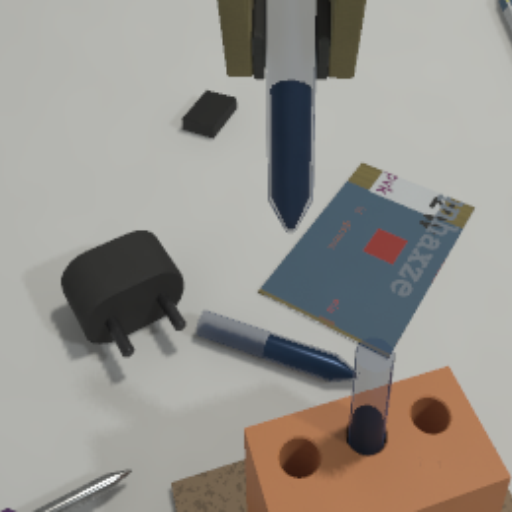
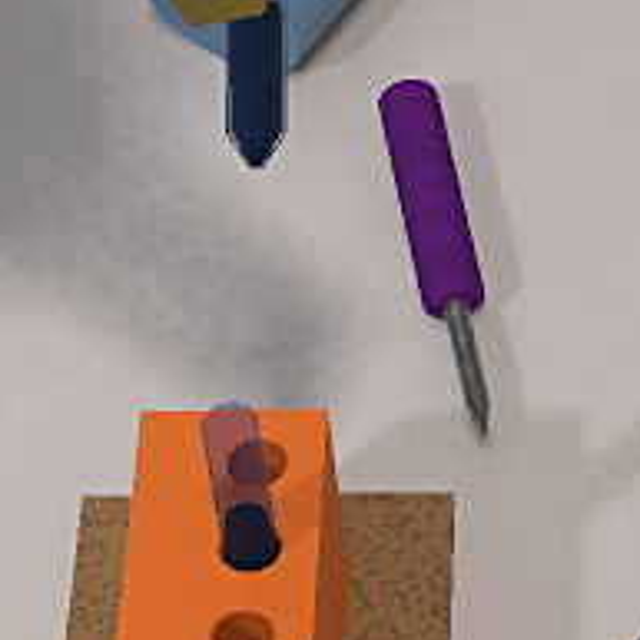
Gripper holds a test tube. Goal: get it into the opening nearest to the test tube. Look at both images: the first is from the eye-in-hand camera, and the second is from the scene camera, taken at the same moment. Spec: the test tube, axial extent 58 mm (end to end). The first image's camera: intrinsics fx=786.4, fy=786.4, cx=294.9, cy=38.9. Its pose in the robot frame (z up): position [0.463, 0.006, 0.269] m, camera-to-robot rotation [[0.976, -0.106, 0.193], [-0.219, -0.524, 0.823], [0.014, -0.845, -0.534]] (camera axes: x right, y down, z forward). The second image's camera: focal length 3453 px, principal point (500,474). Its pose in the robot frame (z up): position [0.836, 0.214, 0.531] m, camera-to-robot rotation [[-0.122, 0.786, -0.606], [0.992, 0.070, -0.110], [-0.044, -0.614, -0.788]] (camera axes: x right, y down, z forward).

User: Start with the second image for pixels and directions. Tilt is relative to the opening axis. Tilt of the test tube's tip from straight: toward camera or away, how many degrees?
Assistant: Away, 2.4°
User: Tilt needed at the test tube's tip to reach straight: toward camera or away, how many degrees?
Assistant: Toward, 2.4°
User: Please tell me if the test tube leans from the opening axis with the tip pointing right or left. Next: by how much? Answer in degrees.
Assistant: left, 5.3°
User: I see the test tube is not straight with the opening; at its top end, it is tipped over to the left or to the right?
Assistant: It is tipped to the right.
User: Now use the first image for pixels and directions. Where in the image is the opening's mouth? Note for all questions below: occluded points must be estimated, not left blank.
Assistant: (299,456)
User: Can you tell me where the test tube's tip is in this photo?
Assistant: (290,229)
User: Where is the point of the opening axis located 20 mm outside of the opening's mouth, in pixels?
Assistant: (300,407)
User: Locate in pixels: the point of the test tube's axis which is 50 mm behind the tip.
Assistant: (291,4)
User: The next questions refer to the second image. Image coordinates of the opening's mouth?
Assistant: (257,460)
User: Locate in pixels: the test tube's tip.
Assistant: (256,165)
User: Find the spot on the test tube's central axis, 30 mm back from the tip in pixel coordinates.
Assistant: (255,27)
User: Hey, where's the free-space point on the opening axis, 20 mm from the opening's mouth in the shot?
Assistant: (245,384)
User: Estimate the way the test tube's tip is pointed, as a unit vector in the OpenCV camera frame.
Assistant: [-0.05, 0.59, 0.80]
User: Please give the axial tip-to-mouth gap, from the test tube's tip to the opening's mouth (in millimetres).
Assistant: 71 mm
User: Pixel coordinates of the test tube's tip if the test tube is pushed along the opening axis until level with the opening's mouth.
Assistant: (298,456)
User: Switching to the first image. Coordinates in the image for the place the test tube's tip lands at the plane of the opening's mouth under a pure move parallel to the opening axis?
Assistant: (287,431)
